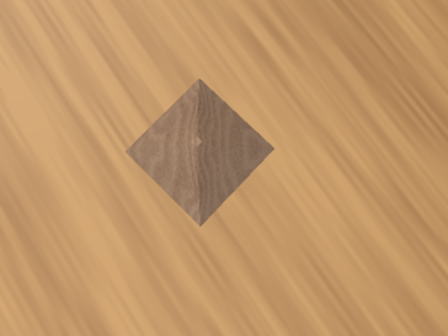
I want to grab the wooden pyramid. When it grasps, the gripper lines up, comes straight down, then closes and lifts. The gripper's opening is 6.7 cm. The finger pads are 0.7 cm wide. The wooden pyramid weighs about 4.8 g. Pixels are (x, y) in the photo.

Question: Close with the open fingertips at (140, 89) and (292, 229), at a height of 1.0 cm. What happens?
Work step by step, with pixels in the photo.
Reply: Way in: clear.
The fingers overlap it by 0.7 cm from their tips.
They meet a corner or a slope.
That's too steep for friction to hold.
Answer: It slips out of the fingers as they lift.
